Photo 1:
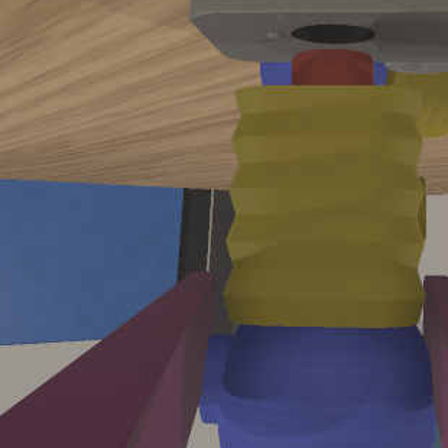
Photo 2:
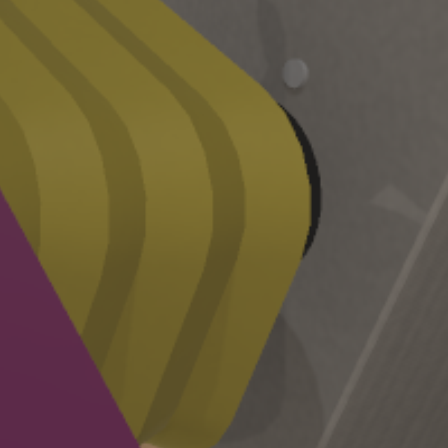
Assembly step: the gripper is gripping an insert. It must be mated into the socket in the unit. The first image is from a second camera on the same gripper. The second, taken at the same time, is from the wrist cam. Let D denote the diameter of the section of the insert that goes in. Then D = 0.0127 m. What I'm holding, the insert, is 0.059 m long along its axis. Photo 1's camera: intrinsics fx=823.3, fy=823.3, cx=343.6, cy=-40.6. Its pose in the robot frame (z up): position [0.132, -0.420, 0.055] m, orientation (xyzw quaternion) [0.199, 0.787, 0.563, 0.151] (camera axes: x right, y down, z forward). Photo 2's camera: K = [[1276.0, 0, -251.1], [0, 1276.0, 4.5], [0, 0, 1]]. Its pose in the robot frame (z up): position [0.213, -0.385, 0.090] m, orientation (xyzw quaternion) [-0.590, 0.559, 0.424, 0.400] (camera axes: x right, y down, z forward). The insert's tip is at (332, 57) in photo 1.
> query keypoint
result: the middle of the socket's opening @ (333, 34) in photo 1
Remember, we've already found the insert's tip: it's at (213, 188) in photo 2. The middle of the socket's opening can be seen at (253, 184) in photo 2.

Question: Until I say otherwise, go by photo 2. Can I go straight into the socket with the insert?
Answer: Yes. It's lined up and straight, so slide it straight in.
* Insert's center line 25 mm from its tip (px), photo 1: (330, 225)
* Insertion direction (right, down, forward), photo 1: [0.01, -0.95, 0.32]
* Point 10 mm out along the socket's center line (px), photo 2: (137, 191)
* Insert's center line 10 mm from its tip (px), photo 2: (94, 196)
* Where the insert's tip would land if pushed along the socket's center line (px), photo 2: (255, 186)
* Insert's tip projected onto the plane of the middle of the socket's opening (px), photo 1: (333, 34)
